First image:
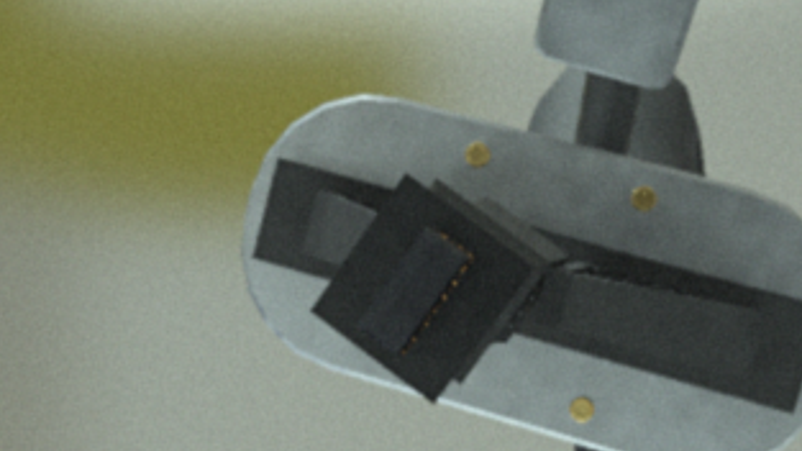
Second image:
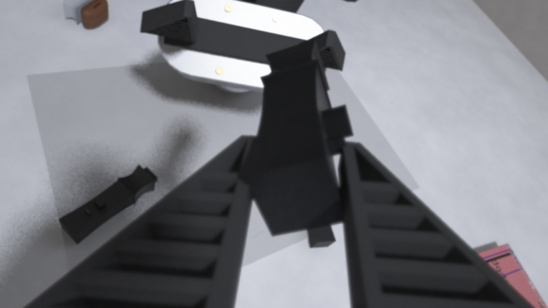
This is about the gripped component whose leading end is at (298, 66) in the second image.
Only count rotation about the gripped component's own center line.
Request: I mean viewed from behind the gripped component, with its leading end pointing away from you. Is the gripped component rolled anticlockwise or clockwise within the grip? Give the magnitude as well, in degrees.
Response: 21° anticlockwise
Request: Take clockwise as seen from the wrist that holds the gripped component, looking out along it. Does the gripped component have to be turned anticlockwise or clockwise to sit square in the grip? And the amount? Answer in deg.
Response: 21° clockwise
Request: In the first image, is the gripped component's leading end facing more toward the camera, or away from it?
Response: toward
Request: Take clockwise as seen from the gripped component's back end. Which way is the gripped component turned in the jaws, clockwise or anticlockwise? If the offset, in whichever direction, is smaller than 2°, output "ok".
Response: anticlockwise
